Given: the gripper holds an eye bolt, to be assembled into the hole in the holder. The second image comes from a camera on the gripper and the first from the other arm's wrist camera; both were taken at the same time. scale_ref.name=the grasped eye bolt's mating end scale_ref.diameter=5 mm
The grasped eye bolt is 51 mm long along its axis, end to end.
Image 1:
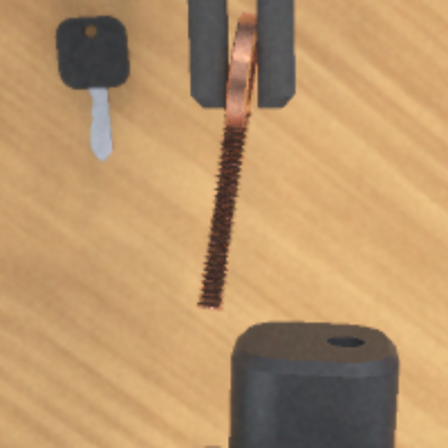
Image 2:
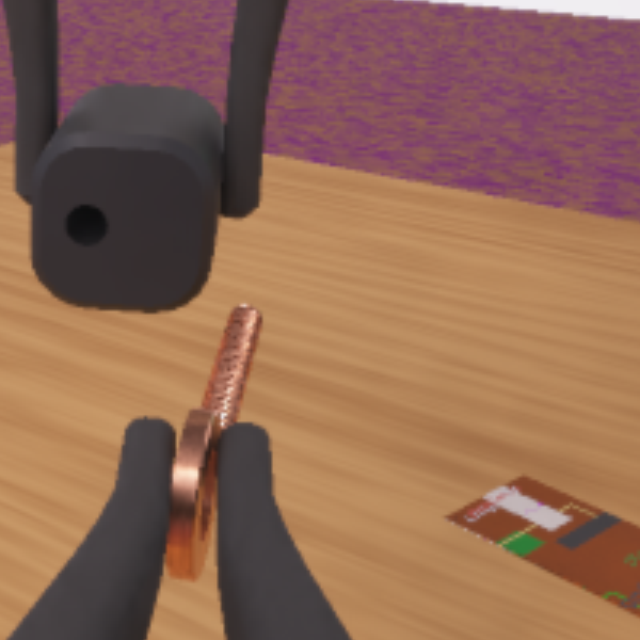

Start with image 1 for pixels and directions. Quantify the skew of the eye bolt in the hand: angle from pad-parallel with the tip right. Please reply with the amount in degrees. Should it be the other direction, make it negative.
-8
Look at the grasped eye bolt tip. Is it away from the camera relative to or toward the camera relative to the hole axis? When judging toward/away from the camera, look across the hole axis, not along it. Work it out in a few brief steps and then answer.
Image 1: tip at [209, 308], hole at [345, 341]
Image 2: tip at [246, 318], hole at [86, 225]
Let g be the gap along the axis, d the offset away from image 1's camera, and s the offset to the right in image 1
s ≈ -22.8 mm
In image 1 it looks 4.5 mm out along the axis: 0.96 g + 0.27 d + 0.02 s = 4.5
In image 2 it looks 2.7 mm out along the axis: 0.34 g + 0.86 d + 0.38 s = 2.7
Solving: g = 1.6 mm, d = 12.6 mm
So: away
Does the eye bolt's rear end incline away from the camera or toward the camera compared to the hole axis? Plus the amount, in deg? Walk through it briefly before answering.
If it were straight, the eye bolt would be seen about 76° from end-on
It's seen about 85° from end-on
Its rear end leans 85 - 76 = 9° away from the camera, so its tip points toward the camera
So: away, 9 deg
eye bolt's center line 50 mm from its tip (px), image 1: [251, 17]
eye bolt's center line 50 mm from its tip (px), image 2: [180, 544]
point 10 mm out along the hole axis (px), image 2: [76, 248]
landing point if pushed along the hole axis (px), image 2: [246, 314]
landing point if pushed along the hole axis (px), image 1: [209, 317]
